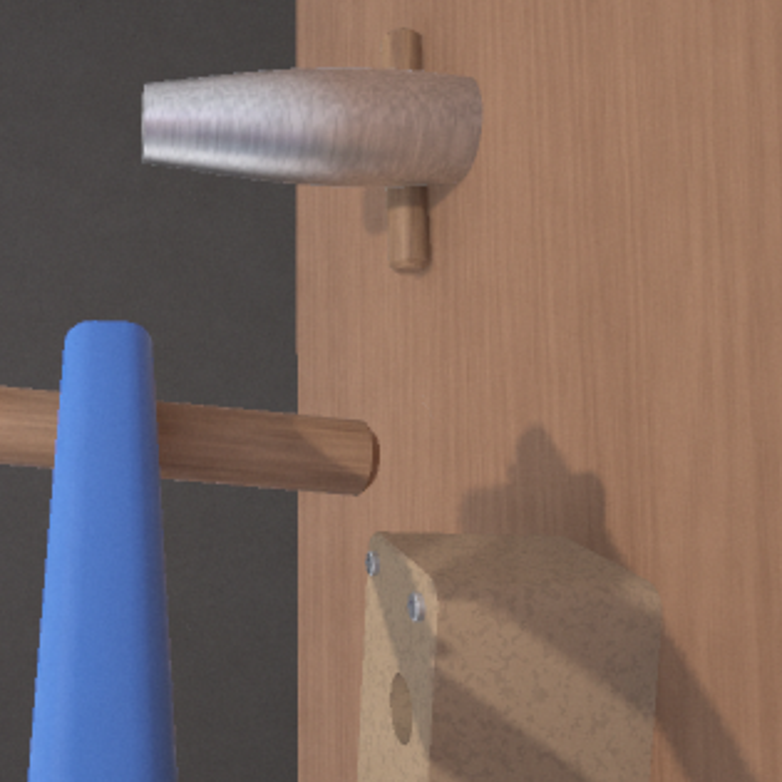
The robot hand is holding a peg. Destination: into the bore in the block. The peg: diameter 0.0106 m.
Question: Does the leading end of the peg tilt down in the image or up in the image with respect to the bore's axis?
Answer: Down

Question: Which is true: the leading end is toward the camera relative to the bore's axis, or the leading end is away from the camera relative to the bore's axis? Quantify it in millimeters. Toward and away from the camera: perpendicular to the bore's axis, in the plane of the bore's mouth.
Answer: Toward, 34.0 mm

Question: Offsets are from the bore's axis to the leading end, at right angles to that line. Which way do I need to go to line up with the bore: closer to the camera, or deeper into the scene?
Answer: Deeper into the scene.

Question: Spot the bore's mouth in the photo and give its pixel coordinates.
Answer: [400, 708]

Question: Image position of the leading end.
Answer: [370, 459]

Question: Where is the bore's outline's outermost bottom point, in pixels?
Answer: [402, 745]

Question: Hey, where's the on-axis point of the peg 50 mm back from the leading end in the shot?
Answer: [12, 426]

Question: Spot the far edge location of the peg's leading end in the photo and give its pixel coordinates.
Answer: [361, 462]

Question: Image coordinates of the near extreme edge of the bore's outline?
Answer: [412, 713]

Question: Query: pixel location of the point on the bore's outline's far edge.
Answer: [390, 704]

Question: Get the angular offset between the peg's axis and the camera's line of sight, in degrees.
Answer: 70°

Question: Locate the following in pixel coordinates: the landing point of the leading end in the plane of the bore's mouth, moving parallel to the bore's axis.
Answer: [466, 461]

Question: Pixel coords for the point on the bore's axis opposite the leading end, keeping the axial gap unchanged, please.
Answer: [320, 706]
